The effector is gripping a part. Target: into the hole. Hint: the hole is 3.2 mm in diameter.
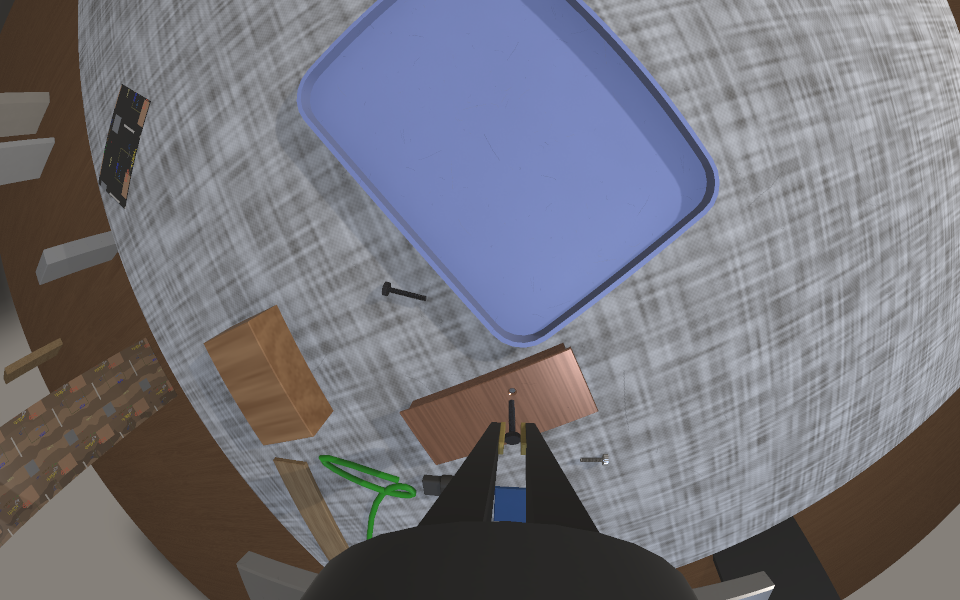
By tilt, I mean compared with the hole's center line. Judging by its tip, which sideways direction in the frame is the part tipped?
Left

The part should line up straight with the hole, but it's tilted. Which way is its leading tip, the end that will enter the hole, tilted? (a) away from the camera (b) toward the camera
b

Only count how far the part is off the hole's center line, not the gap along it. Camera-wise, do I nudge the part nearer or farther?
farther
